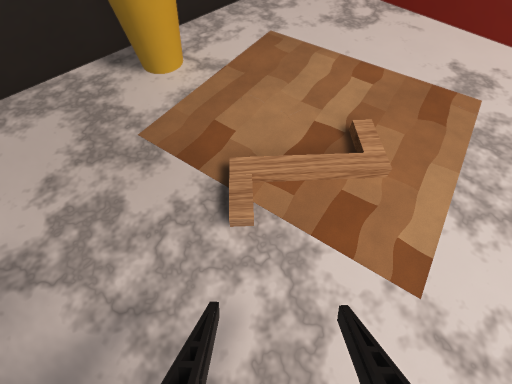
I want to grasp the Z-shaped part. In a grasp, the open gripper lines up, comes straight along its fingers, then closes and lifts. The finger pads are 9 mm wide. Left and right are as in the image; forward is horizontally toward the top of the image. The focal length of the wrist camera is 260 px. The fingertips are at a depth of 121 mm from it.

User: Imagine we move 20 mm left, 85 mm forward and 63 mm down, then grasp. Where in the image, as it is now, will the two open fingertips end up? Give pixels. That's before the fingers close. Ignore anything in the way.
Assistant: (211, 212) and (276, 214)

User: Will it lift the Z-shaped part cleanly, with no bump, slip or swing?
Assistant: Yes.

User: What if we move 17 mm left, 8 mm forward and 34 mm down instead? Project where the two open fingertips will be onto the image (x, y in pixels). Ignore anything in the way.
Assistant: (198, 304) and (291, 306)

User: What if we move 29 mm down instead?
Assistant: (225, 317) and (324, 320)

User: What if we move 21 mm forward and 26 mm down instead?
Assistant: (227, 278) and (320, 280)

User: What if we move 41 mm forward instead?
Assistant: (225, 227) and (325, 230)
